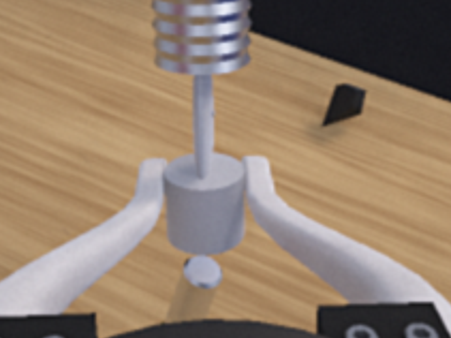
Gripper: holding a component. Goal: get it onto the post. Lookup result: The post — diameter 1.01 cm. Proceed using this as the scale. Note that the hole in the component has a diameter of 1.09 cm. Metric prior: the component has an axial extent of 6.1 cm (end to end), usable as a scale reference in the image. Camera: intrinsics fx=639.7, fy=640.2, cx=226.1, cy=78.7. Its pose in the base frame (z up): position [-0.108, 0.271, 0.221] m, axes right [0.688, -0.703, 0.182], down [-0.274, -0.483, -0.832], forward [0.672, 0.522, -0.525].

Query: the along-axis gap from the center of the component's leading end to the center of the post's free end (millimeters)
12.5
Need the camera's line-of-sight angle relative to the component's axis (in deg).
57
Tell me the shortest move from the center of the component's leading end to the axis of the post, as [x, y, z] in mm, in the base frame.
[2.1, -1.8, -0.2]
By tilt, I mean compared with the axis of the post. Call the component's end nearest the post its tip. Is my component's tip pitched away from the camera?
No.
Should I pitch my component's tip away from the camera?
Yes.
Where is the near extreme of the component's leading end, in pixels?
(194, 255)
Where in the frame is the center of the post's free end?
(203, 269)
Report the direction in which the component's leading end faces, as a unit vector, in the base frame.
[-0.03, -0.29, -0.96]
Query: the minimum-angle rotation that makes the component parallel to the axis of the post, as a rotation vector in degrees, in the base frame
[21, 1, -1]
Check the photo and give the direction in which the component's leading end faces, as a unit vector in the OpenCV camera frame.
[0.01, 0.94, 0.33]
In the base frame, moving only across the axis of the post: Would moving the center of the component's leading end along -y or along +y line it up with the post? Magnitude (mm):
1.8 mm -y
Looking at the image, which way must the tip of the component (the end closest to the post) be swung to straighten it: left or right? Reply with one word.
left
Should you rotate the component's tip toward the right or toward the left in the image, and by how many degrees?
Toward the left, 18°
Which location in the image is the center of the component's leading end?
(205, 233)
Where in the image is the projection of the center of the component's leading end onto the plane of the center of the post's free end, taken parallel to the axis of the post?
(193, 268)
